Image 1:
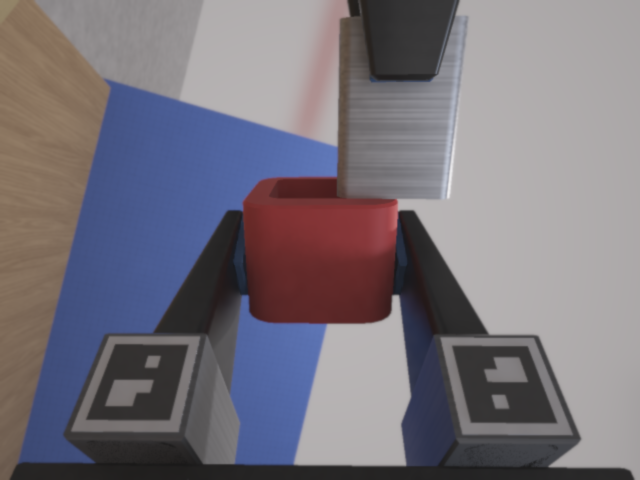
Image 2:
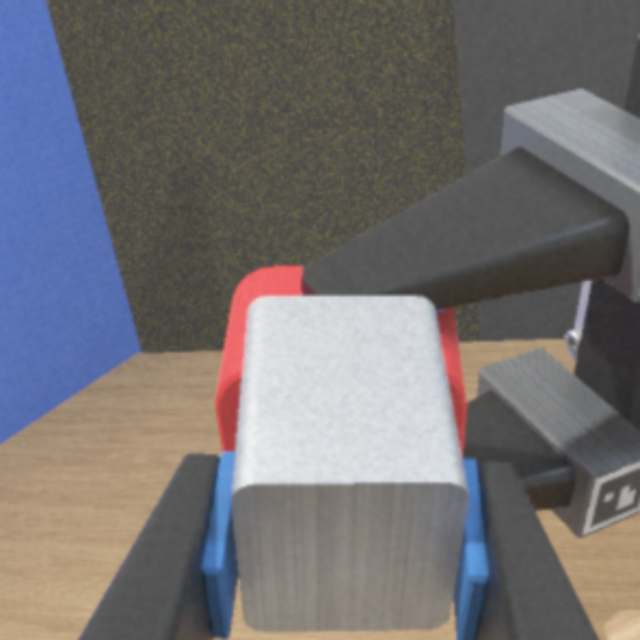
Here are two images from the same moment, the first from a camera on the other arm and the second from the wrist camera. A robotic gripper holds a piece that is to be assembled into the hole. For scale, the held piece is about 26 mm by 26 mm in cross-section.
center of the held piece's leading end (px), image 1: (387, 185)
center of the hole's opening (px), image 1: (323, 187)
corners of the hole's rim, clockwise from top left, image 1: (278, 178), (368, 178), (381, 198), (267, 198)
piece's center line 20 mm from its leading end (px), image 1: (392, 104)
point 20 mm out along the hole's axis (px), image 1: (323, 107)
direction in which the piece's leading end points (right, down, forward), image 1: [0.00, 0.94, 0.35]
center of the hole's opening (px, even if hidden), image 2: (332, 455)
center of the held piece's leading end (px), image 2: (340, 374)
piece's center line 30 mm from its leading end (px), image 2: (347, 521)
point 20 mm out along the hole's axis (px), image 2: (329, 547)
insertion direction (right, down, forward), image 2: [0.01, -0.72, 0.70]
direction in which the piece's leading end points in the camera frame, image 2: [-0.03, -0.71, 0.70]
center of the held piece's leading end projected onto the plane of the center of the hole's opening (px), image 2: (340, 371)
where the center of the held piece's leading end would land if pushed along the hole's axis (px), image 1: (387, 188)

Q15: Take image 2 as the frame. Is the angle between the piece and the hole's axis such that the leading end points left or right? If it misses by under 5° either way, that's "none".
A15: none

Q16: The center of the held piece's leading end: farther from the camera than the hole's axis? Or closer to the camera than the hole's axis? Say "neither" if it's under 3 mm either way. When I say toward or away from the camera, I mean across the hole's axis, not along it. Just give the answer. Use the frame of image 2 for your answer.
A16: closer

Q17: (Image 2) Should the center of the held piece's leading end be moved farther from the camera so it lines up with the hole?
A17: yes

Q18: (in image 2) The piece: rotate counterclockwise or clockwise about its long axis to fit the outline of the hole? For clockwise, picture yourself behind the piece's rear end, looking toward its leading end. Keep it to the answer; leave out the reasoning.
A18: counterclockwise

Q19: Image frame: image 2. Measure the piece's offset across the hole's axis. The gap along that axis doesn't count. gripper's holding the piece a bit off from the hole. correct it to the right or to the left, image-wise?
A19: to the left

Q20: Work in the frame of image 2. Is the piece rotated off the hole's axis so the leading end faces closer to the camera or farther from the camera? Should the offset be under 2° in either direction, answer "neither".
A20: neither
